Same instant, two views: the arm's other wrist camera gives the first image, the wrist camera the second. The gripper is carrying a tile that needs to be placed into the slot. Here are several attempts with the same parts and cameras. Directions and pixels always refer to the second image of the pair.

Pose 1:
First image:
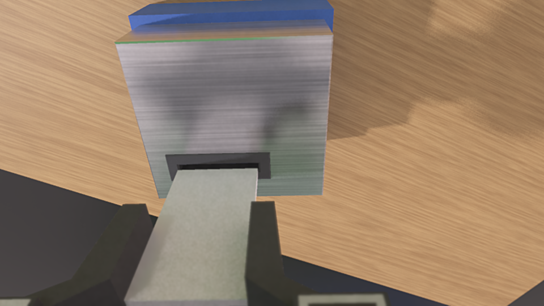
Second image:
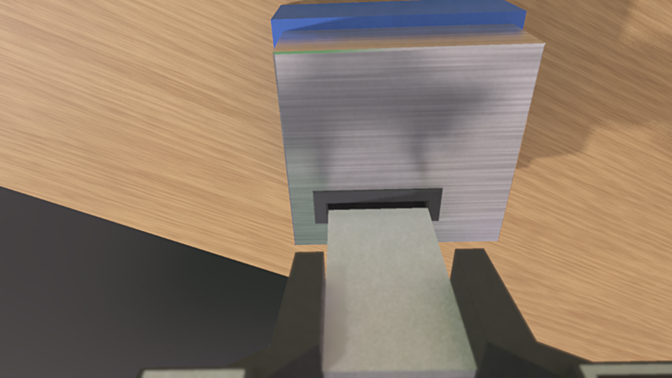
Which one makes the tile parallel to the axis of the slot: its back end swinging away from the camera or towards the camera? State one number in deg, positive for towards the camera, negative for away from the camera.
0
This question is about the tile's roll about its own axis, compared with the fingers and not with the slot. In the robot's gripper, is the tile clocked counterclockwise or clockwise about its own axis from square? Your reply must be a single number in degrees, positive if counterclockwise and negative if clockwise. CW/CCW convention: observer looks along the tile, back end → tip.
0
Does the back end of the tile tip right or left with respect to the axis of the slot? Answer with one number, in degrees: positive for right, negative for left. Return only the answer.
0
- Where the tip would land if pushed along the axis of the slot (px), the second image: (377, 207)

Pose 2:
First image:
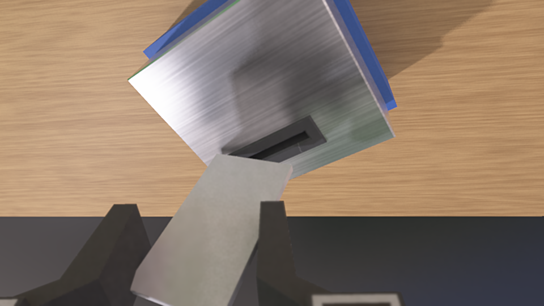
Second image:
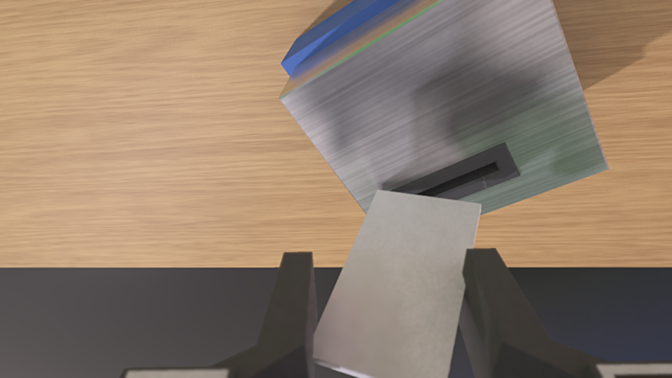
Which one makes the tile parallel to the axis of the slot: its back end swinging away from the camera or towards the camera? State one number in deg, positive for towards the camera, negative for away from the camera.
+6
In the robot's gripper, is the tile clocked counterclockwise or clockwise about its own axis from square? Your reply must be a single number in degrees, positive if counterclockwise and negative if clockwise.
+9
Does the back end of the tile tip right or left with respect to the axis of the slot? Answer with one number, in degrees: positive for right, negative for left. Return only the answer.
-16
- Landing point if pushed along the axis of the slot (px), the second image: (426, 190)

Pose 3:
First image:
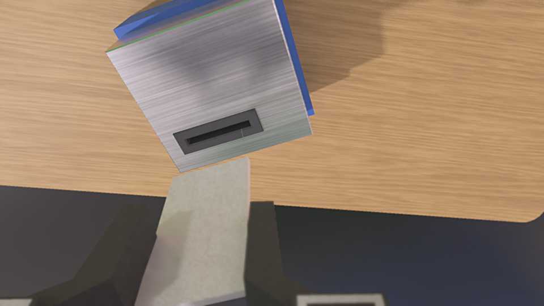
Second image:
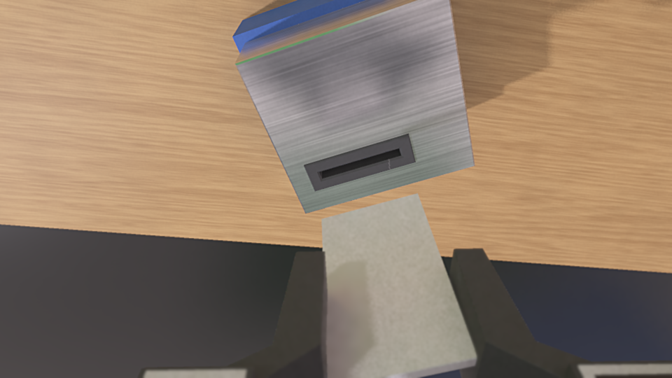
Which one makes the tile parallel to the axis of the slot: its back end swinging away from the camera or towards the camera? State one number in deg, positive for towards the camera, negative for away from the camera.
+1
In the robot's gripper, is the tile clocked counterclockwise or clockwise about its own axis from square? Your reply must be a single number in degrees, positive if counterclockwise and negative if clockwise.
+15
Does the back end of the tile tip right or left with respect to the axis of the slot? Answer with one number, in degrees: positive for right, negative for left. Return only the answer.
+1
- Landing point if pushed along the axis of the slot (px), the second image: (361, 158)

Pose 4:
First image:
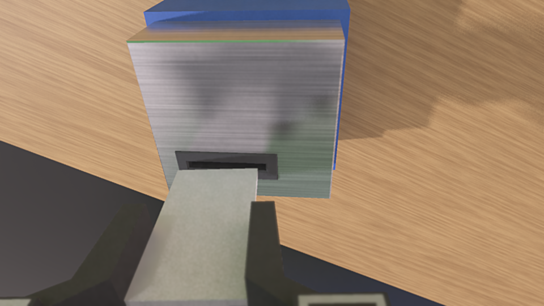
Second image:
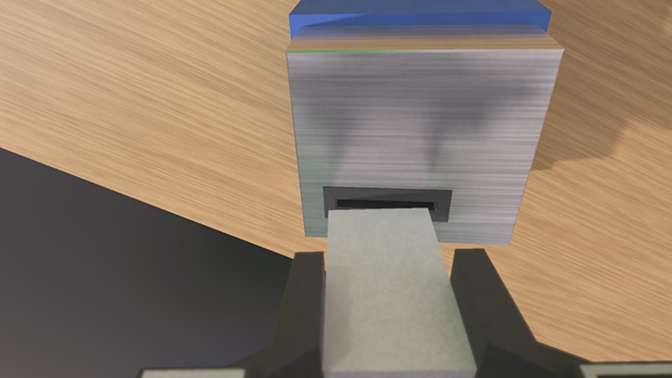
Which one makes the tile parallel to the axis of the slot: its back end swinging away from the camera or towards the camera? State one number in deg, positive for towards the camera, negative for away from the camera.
-2
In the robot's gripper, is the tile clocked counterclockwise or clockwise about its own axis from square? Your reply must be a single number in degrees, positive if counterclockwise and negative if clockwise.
0
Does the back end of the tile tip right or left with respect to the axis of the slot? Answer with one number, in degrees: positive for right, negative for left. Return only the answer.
+5
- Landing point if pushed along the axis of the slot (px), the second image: (378, 204)

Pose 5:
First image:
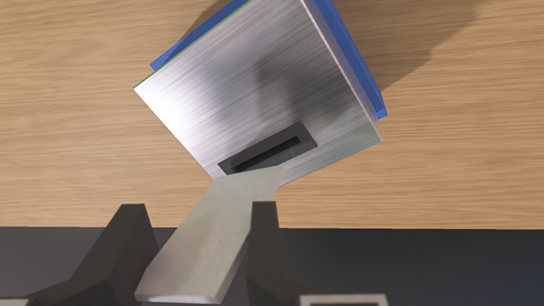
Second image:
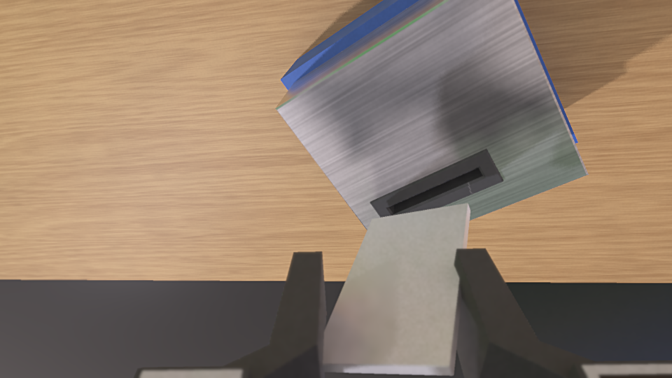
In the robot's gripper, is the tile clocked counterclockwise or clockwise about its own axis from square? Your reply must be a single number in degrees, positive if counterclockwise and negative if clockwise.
+22
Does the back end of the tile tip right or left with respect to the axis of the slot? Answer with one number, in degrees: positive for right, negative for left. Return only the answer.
-10
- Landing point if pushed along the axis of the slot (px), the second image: (418, 200)

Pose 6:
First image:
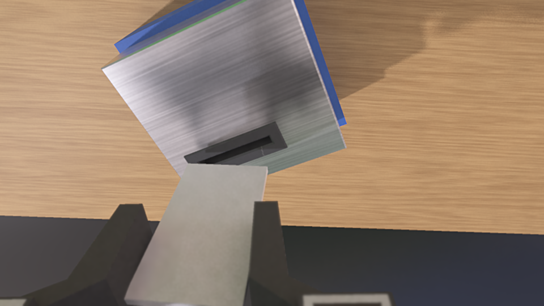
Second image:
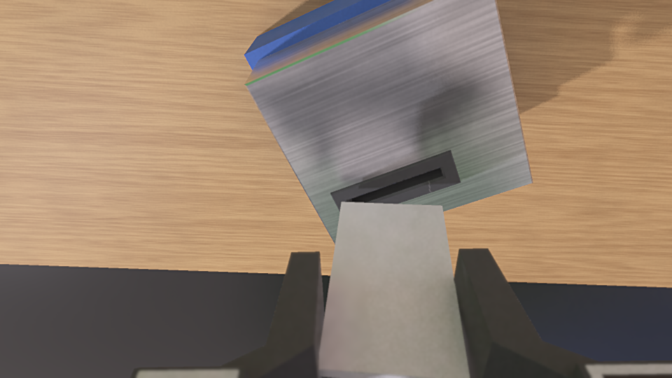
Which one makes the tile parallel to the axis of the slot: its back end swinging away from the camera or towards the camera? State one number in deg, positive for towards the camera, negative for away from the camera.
+3
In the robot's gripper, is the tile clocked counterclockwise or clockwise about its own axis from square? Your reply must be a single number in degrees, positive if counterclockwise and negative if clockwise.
0
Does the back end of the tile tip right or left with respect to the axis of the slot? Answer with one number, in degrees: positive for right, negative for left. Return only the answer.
-6
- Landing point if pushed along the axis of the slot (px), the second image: (388, 192)
